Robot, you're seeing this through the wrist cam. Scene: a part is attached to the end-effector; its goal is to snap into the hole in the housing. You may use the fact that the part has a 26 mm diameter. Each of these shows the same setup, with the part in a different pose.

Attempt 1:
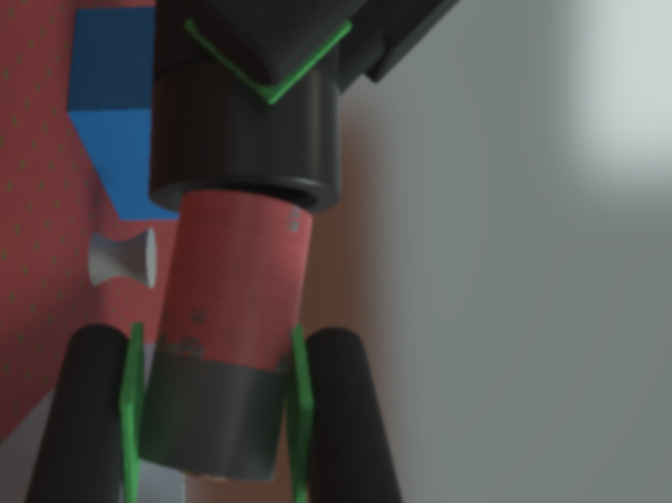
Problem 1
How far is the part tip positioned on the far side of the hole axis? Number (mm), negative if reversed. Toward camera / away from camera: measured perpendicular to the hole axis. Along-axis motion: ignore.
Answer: -10.9

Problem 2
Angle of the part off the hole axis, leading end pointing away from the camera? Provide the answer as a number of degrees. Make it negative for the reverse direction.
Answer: 0
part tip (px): (247, 207)
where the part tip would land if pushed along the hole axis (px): (247, 188)
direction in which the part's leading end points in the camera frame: [0.17, -0.96, 0.23]

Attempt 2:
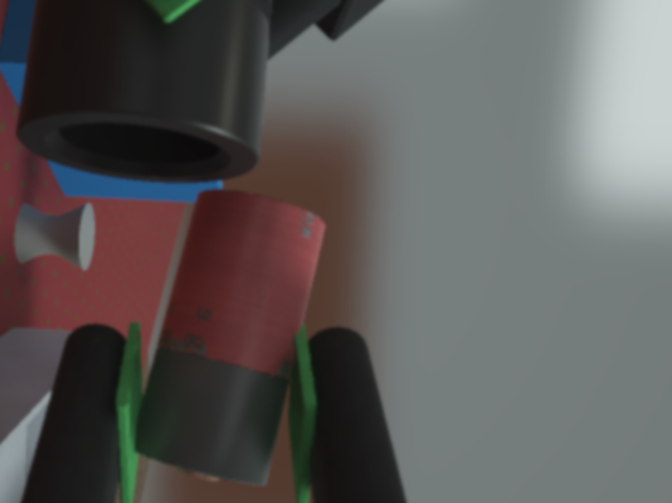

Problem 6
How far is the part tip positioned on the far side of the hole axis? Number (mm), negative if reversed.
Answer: 26.0
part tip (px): (261, 209)
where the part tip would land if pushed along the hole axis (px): (261, 199)
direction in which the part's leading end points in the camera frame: [0.24, -0.94, 0.24]

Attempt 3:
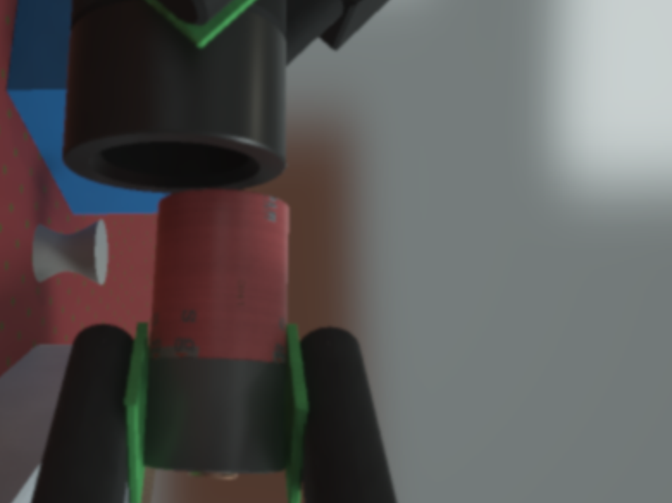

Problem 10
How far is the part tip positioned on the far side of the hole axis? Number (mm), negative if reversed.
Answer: 15.2

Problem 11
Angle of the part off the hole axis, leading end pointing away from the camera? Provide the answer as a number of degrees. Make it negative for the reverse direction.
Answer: 1
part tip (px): (223, 205)
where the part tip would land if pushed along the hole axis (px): (223, 189)
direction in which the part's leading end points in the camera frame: [0.04, -0.96, 0.27]

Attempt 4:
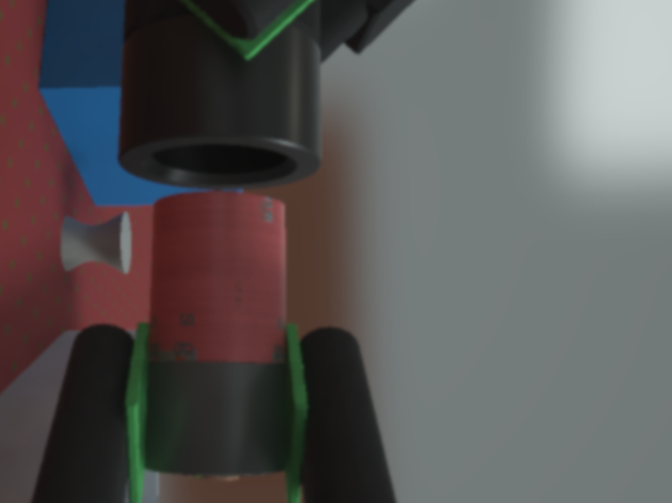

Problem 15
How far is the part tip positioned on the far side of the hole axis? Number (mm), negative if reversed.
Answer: 0.0

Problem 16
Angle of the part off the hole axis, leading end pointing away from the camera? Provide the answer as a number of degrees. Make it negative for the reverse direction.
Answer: 0
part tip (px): (219, 204)
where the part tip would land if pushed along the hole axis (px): (219, 166)
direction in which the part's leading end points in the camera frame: [0.01, -0.97, 0.24]

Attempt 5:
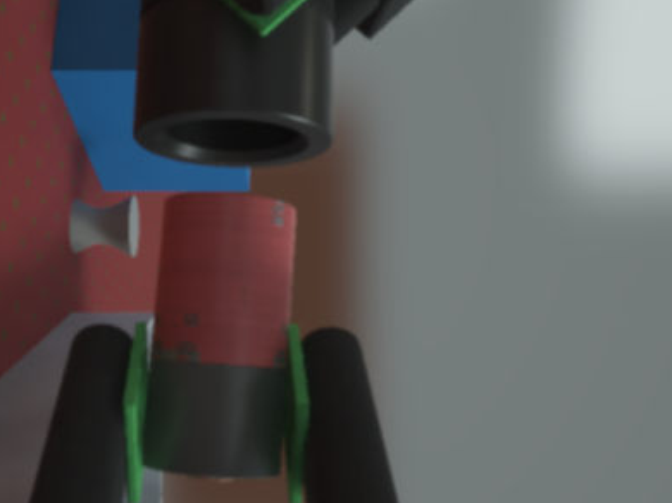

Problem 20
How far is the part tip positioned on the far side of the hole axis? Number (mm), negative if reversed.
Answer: -2.2

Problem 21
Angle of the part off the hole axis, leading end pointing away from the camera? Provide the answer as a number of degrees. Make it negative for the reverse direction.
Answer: -1
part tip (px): (230, 205)
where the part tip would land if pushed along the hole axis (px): (232, 139)
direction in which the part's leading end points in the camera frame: [0.07, -0.97, 0.22]

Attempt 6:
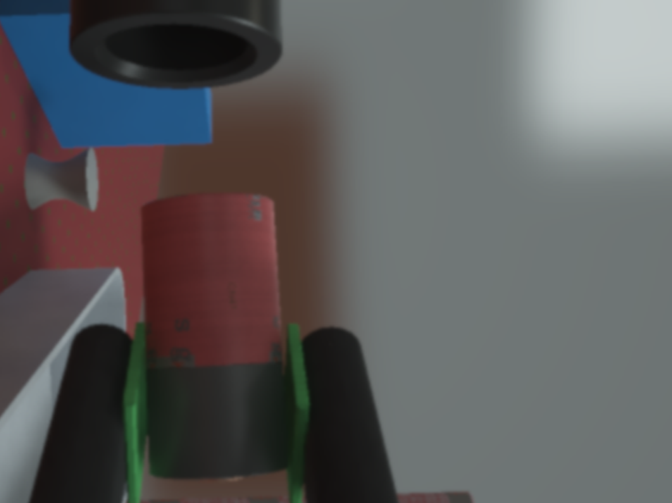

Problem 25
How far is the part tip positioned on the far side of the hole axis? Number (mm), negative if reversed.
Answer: 9.7

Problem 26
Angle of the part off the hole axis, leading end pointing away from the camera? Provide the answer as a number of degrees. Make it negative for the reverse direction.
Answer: 0
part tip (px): (206, 204)
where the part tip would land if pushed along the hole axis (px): (206, 73)
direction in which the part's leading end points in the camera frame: [-0.05, -0.98, 0.20]

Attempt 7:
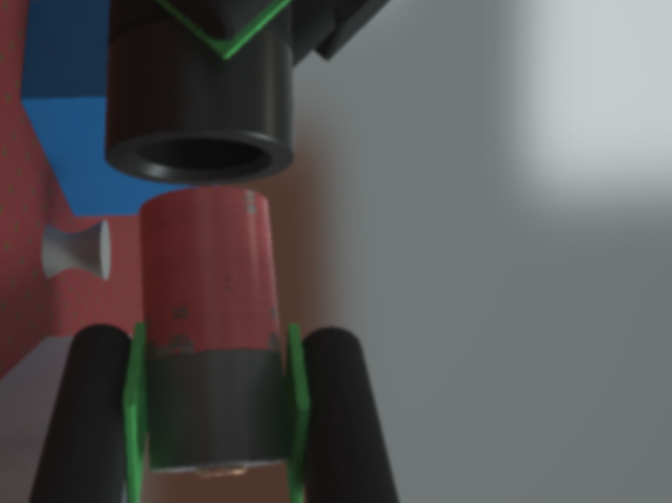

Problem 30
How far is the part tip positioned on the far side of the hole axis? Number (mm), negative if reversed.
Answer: -7.4

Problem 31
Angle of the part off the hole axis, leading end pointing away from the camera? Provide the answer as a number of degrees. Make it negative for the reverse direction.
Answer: 5
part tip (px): (203, 207)
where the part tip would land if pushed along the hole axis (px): (203, 150)
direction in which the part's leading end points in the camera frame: [-0.08, -0.94, 0.34]

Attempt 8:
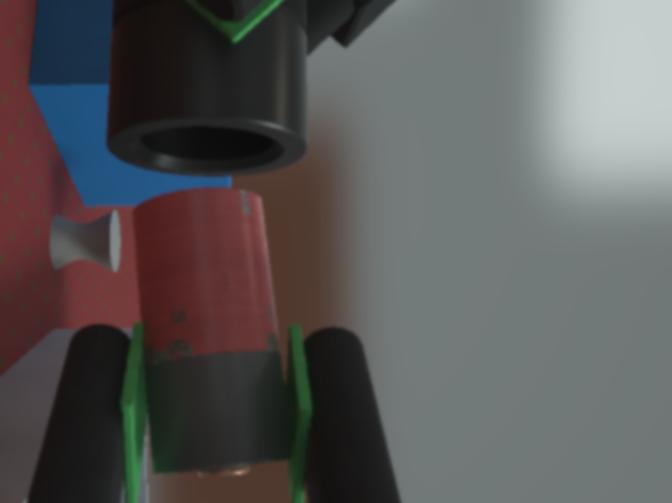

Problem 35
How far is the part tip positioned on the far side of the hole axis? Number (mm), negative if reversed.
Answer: 1.6

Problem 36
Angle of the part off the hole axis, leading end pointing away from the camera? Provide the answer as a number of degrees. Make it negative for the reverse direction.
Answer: 4
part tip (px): (196, 206)
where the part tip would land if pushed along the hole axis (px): (198, 153)
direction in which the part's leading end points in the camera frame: [-0.11, -0.95, 0.31]
